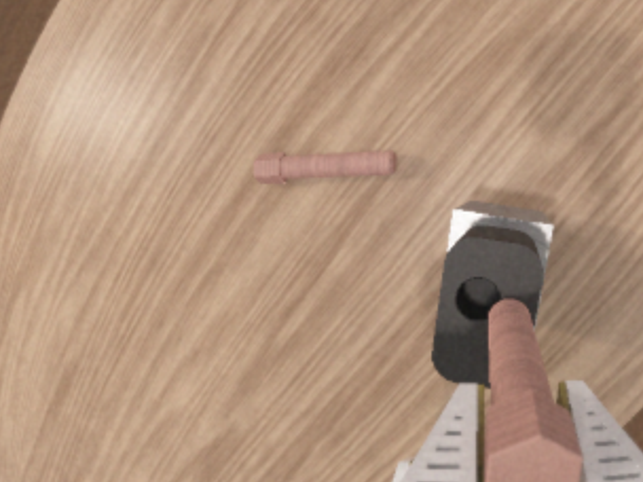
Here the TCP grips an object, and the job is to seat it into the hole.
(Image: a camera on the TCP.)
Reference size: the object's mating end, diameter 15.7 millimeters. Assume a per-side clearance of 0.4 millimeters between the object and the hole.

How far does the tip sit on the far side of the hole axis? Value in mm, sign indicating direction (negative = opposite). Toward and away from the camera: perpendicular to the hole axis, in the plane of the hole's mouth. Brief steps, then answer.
Tip at (509, 317), hole at (478, 300)
Gap along the axis ≈ 2.3 mm
Pushed straight in, it lands at (509, 316)
Its miss has a component of 10.7 px away from the camera
Scale that way ≈ 2.54 px/mm
Offset = 10.7 / 2.54 = 4.2 mm
Answer: 4.2

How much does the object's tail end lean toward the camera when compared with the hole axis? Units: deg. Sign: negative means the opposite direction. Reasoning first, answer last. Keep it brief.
If it were straight, the object would be seen about 16° from end-on
It's seen about 19° from end-on
Its tail end leans 19 - 16 = 3° away from the camera, so its tip points toward the camera
Answer: -3

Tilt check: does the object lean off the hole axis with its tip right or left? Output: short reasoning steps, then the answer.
Tip at (509, 317)
50 mm back along its center line: (517, 375)
If it were straight, that would be at (506, 366)
The difference has a component of 13.0 px right
At about 3.56 px/mm, that's 13.0 / 3.56 = 3.7 mm
Its tail end leans asin(3.7 / 50) = 4° that way, so its tip points left
Answer: left

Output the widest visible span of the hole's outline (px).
44

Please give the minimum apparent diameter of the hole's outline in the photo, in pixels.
42

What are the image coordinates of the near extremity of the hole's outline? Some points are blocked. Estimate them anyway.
(481, 279)

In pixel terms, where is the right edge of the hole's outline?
(500, 303)

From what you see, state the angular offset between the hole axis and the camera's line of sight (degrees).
15

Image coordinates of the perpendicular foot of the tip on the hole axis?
(477, 301)
